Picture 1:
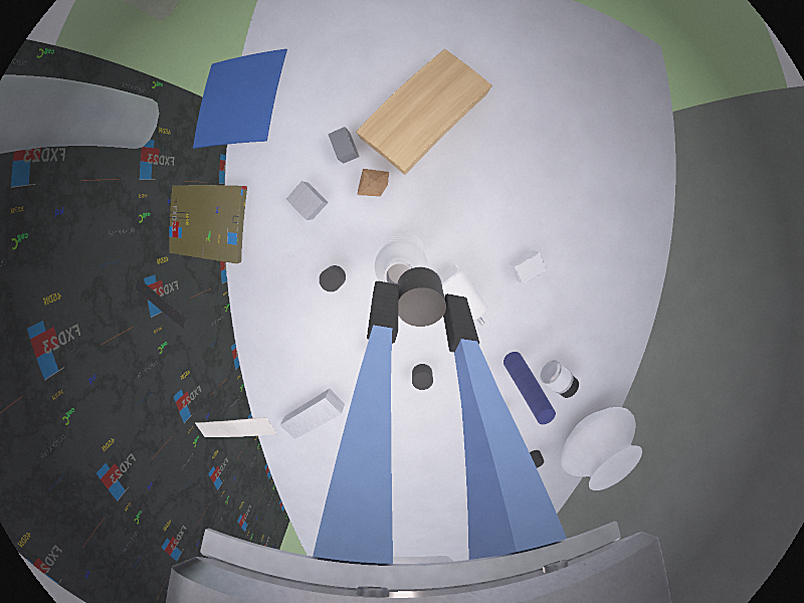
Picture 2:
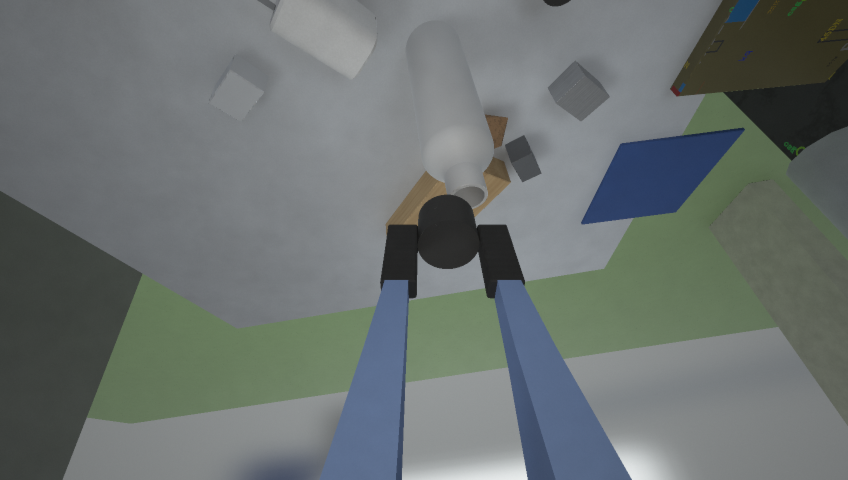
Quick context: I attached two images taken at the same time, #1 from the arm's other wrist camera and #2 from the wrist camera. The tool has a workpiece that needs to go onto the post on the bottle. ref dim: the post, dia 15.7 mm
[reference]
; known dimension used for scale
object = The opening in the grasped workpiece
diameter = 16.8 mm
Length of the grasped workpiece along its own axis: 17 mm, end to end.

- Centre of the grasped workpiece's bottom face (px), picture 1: (419, 286)
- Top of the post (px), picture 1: (399, 276)
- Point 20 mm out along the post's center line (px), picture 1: (396, 286)
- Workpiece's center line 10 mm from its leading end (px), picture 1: (420, 298)
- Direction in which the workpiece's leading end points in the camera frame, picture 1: [0.00, -0.60, 0.80]
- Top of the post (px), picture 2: (468, 197)
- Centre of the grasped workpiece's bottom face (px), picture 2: (446, 218)
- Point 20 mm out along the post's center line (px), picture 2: (478, 240)
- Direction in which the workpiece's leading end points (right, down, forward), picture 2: [0.00, -0.60, 0.80]
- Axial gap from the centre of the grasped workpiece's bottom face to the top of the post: 9.3 mm
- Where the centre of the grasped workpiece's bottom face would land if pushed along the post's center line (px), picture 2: (442, 199)
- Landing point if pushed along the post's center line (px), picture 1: (419, 281)

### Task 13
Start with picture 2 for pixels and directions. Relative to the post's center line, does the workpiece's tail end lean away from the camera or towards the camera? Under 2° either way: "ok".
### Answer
Towards

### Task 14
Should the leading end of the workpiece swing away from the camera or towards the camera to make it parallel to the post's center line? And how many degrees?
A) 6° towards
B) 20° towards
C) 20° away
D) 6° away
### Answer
B

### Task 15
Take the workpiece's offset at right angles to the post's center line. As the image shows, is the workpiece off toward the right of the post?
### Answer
No

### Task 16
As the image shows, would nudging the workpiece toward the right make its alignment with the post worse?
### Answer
No

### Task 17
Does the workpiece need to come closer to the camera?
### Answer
No.

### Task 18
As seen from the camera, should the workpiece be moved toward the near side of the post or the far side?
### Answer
far

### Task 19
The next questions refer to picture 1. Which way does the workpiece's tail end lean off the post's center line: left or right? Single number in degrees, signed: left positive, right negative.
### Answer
-2
